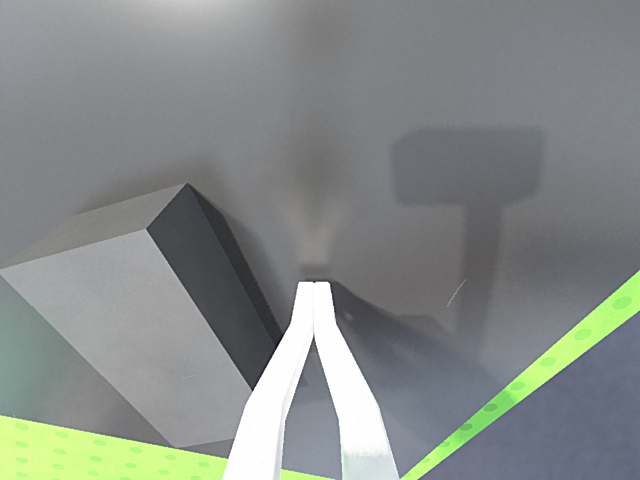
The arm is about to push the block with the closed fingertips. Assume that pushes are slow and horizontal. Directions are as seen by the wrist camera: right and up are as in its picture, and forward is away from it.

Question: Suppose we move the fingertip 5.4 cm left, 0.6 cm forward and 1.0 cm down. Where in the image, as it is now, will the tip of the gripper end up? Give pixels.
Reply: (212, 307)

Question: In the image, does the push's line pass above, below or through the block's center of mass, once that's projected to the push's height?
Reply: Through it

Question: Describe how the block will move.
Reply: It slides along with almost no turn.

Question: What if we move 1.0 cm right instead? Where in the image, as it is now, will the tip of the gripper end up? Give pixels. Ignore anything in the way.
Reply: (332, 289)

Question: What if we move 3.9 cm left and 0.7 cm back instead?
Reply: (234, 291)
